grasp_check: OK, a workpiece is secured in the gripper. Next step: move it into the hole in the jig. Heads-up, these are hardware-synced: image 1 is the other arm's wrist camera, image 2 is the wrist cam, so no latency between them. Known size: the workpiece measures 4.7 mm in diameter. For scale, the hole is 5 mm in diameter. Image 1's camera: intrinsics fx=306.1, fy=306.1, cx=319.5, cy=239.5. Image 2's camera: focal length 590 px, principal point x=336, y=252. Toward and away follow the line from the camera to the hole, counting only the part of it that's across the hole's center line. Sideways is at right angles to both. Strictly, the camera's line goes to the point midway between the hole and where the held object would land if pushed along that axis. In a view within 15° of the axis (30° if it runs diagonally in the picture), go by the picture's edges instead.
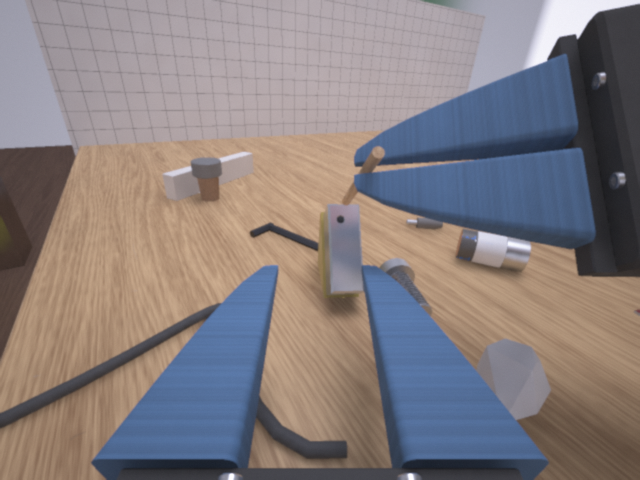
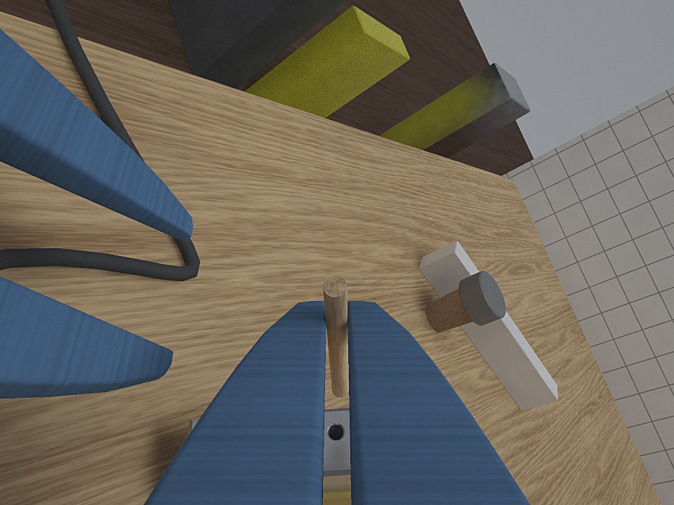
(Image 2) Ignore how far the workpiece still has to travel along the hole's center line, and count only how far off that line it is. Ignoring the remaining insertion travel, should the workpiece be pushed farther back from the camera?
No.
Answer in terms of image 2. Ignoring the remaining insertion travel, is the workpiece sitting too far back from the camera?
Yes.
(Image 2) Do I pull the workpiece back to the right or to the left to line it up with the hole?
left
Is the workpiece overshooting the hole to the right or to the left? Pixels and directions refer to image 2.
right
